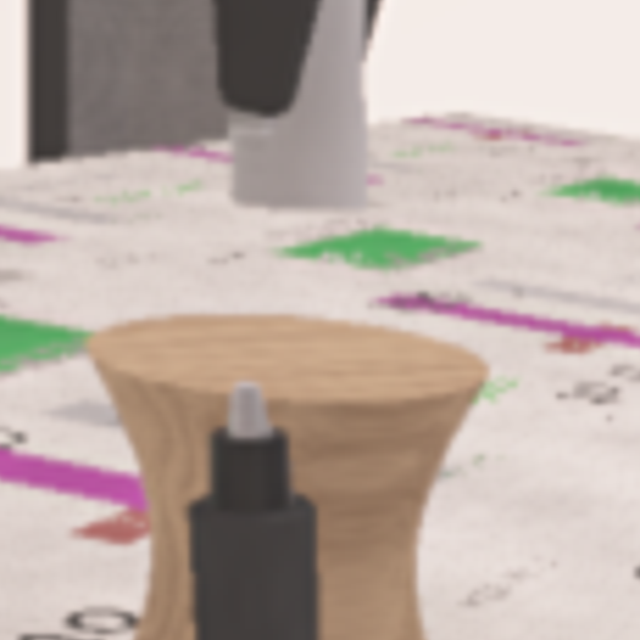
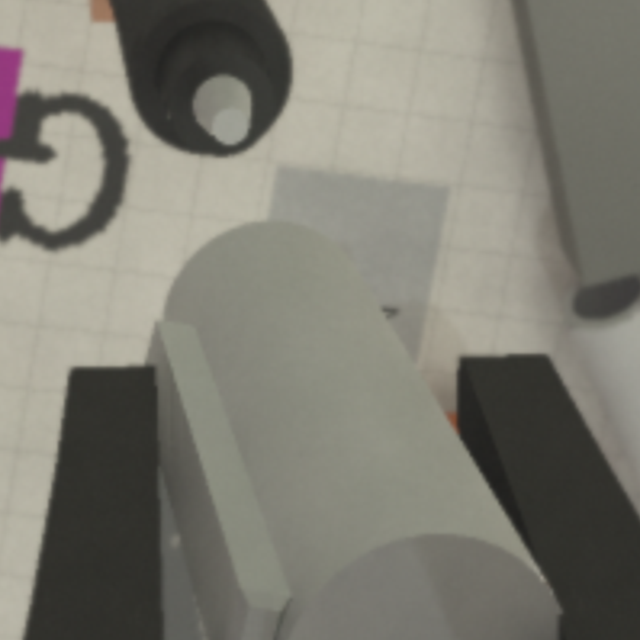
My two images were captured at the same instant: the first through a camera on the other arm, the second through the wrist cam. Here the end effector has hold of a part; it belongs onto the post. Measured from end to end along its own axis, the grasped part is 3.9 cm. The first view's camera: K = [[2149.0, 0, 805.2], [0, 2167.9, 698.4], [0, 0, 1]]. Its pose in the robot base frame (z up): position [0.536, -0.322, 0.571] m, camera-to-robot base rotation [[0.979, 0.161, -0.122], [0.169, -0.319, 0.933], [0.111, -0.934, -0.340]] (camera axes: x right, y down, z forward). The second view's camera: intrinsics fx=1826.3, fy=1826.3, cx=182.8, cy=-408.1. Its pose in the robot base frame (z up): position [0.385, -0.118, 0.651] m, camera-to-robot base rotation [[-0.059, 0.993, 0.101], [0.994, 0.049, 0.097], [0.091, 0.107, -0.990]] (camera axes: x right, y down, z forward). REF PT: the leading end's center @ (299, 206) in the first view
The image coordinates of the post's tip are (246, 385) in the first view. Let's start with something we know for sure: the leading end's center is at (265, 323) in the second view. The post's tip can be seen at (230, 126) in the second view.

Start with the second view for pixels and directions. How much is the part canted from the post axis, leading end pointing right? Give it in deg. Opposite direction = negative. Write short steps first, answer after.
Leading end at (265, 323)
30 mm back along its center line: (379, 577)
If it were straight, that would be at (347, 578)
The difference has a component of 30.1 px right
At about 19.69 px/mm, that's 30.1 / 19.69 = 1.5 mm
Its tail end leans asin(1.5 / 30) = 3° that way, so its leading end points left
So: -3
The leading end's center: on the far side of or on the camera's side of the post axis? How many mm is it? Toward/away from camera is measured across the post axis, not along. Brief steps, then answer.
The second view: leading end at (265, 323), post at (230, 126)
The first view: leading end at (299, 206), post at (246, 385)
Let g be the gap along the axis, d the offset away from the second view's camera, and s the offset to the right in the second view
s ≈ -2.3 mm
In the second view it looks 12.7 mm out along the axis: 0.33 g + 0.94 d + 0.02 s = 12.7
In the first view it looks 19.0 mm out along the axis: 0.98 g - 0.01 d + 0.2 s = 19.0
Solving: g = 19.9 mm, d = 6.6 mm
So: 6.6 mm to the far side
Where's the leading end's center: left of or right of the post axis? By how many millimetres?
2.3 mm left
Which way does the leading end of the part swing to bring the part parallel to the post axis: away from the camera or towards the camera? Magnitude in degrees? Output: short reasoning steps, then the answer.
If it were straight, the part would be seen about 25° from end-on
It's seen about 26° from end-on
Its tail end leans 26 - 25 = 1° away from the camera, so its leading end points towards the camera
So: 1° away
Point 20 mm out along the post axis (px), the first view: (238, 201)
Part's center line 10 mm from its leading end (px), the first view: (297, 109)
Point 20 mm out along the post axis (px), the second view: (266, 223)
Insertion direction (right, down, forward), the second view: [-0.10, -0.04, 0.99]
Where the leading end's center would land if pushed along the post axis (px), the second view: (229, 213)
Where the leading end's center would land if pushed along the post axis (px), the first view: (306, 389)
